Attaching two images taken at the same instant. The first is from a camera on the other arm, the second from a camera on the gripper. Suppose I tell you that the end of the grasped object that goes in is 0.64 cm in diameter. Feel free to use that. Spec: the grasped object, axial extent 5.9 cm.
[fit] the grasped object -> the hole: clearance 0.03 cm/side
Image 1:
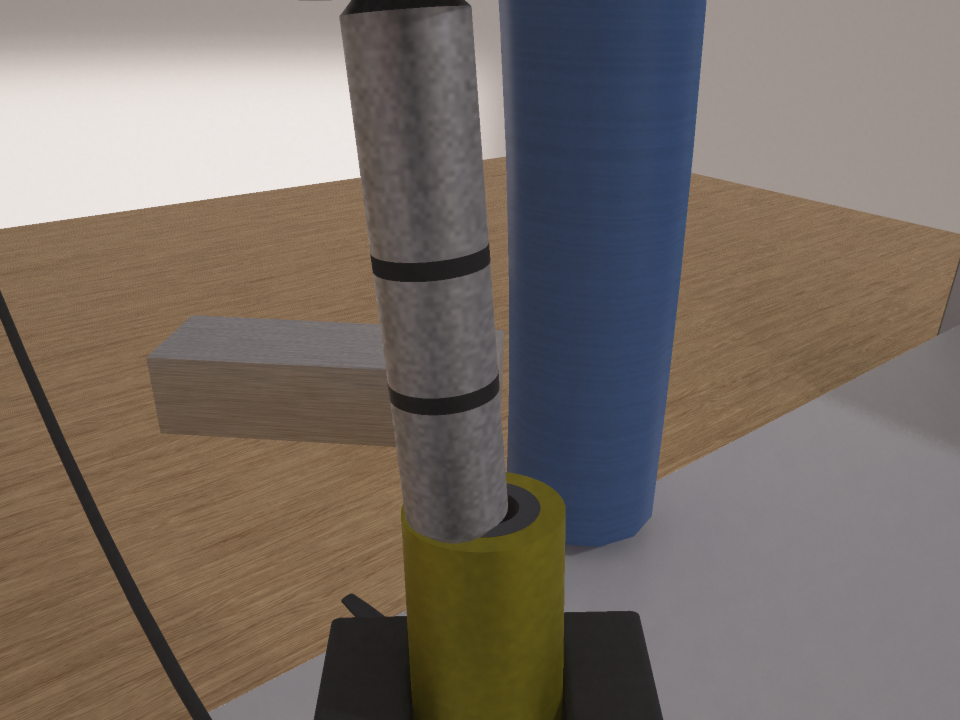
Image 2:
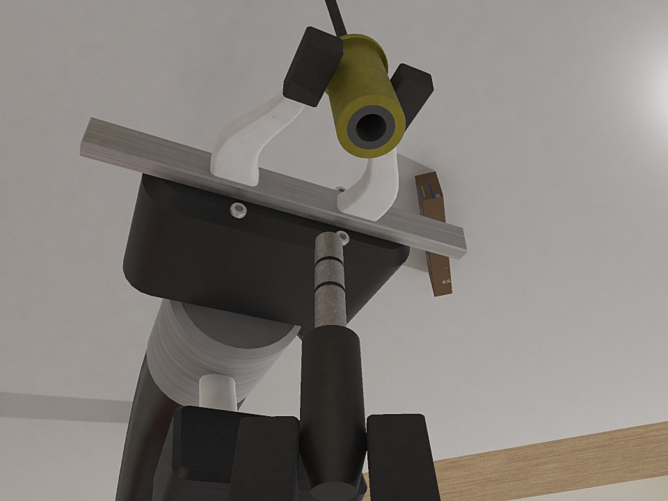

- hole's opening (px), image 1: (483, 507)
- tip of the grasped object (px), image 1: (457, 522)
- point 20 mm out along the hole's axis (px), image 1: (478, 305)
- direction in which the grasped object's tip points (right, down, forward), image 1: [0.07, 0.92, 0.38]
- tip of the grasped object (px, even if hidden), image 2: (328, 239)
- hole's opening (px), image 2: (371, 127)
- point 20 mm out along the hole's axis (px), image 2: (386, 176)
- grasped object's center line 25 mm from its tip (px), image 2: (330, 323)
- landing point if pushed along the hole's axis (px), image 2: (324, 208)
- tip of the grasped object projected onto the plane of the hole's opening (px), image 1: (463, 684)

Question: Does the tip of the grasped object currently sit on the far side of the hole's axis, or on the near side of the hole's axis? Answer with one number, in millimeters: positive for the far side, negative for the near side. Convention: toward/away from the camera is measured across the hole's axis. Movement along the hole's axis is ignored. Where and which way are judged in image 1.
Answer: -24.0

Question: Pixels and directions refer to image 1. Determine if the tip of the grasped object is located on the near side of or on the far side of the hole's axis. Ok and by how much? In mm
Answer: 24.0 mm to the near side

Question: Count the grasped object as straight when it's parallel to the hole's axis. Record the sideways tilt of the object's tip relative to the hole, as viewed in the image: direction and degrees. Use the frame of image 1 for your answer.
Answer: Right, 3°

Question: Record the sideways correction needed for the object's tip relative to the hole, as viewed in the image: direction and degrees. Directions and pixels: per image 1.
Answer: Left, 3°

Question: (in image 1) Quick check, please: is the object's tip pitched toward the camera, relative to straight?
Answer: No

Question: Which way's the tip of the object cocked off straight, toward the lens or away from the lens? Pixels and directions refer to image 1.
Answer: Away

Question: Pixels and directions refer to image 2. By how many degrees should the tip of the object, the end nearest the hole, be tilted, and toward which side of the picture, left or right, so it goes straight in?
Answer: 5° to the left

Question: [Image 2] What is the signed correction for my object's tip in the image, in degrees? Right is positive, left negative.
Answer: -5°

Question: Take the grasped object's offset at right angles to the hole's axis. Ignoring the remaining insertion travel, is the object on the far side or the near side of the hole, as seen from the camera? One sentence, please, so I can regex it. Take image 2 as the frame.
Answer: It is on the far side.

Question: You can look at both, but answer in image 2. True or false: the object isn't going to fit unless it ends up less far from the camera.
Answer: True

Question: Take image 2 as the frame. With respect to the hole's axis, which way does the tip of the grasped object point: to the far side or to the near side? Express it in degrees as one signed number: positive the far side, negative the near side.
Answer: -1
